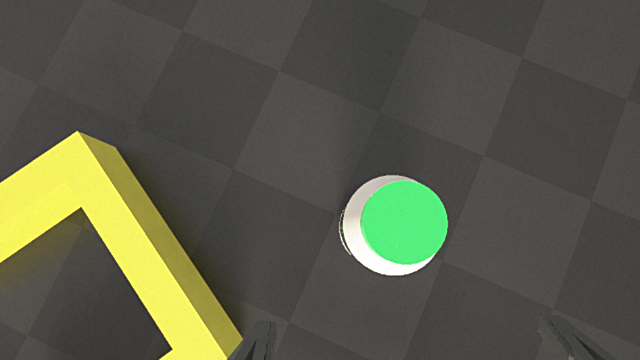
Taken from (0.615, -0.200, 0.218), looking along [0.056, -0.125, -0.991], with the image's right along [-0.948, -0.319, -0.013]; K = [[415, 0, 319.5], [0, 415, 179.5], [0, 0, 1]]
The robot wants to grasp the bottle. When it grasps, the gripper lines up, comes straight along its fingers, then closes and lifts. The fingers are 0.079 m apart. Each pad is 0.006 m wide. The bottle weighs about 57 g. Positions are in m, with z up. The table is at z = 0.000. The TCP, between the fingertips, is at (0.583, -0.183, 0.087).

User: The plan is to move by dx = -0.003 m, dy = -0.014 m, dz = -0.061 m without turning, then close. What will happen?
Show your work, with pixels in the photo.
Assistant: Open fingertips: (309, 271) and (484, 267)
Their height above the table: 0.026 m
Way in: clear.
The fingers overlap it by 0.005 m from their tips.
They only catch its edge, so the first finger pushes it aside.
Answer: A finger catches its edge, and pushes it aside.

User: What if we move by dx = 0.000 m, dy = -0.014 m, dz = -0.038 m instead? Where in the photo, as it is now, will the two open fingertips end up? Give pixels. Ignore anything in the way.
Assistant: (299, 273) and (498, 269)
